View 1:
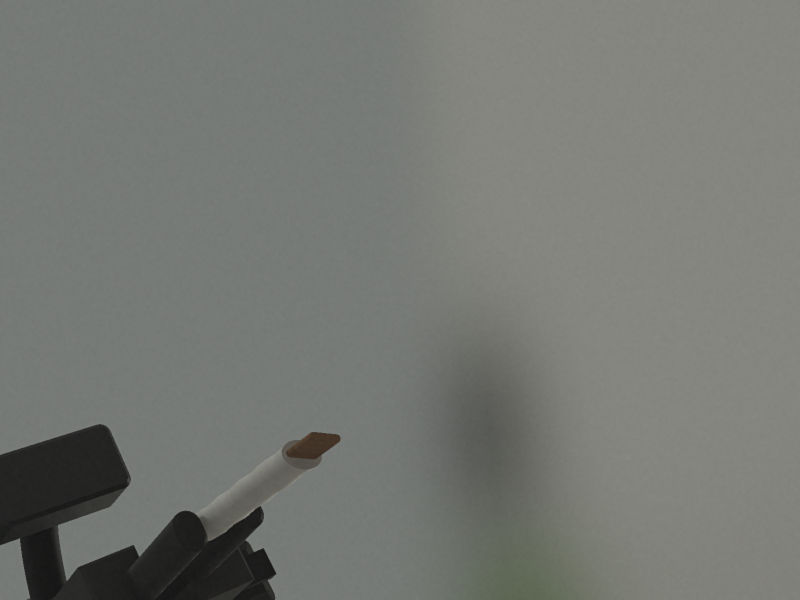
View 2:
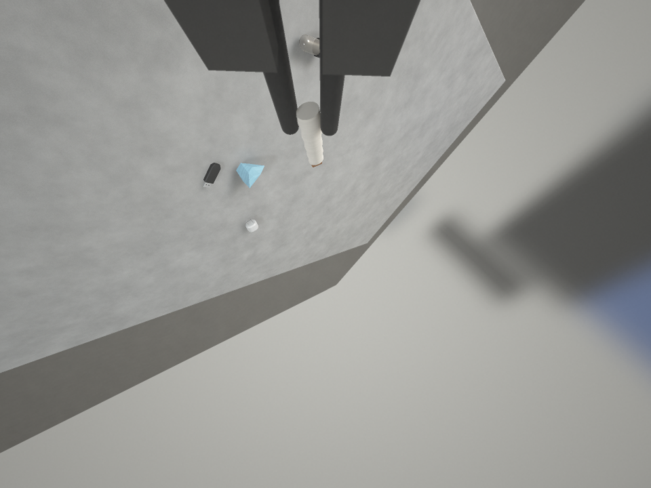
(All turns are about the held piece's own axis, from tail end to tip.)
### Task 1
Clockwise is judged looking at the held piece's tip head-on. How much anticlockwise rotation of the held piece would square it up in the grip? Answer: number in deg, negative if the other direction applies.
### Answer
24.2
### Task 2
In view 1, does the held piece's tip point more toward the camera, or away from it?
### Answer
Toward
